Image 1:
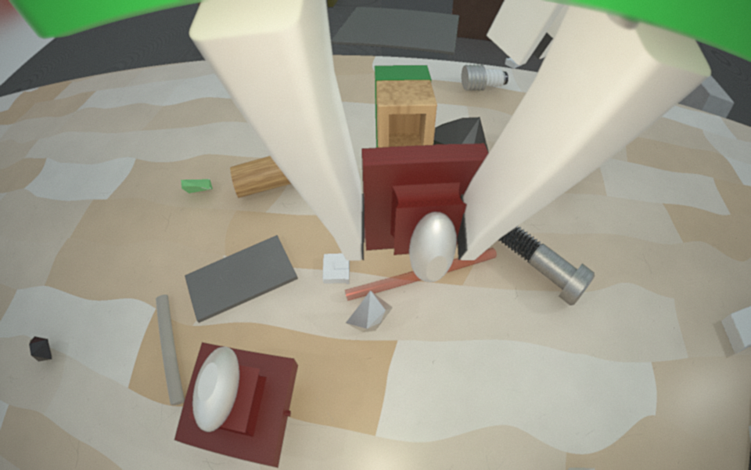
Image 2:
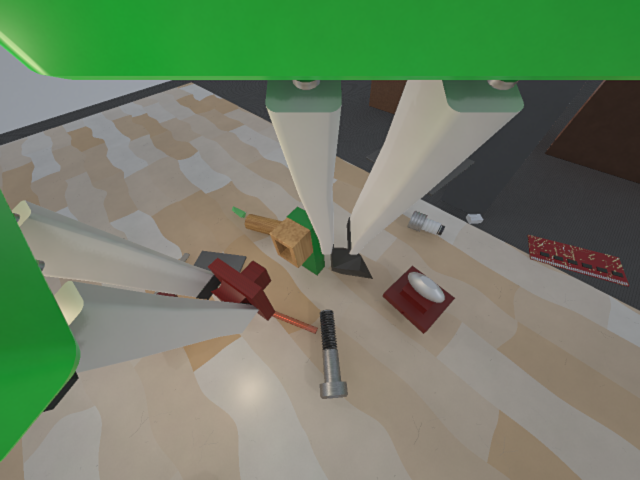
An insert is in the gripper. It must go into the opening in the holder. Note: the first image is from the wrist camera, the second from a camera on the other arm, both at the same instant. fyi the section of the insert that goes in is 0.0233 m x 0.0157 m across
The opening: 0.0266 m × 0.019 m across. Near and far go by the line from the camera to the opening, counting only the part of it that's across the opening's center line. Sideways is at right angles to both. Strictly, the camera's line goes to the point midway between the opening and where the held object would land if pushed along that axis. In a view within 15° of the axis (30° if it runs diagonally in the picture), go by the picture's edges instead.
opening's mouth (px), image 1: (406, 134)
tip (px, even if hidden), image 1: (412, 164)
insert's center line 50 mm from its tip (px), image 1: (432, 250)
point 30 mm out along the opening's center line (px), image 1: (412, 173)
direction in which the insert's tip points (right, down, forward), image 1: [-0.09, -0.78, 0.62]
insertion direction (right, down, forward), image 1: [-0.03, -0.79, 0.61]
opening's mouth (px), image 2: (284, 251)
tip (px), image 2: (262, 270)
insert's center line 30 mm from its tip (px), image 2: (238, 297)
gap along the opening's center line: 28.5 mm
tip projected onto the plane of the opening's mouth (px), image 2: (283, 249)
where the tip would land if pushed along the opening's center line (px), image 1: (407, 127)
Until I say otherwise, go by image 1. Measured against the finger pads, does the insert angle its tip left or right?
left
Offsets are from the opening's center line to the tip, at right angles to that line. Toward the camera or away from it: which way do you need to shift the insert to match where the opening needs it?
Away
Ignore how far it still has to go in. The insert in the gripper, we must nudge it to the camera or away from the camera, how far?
Away from the camera, 4.3 mm.
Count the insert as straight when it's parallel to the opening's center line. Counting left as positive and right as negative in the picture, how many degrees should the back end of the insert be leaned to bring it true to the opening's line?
3°
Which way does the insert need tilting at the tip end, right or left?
Right
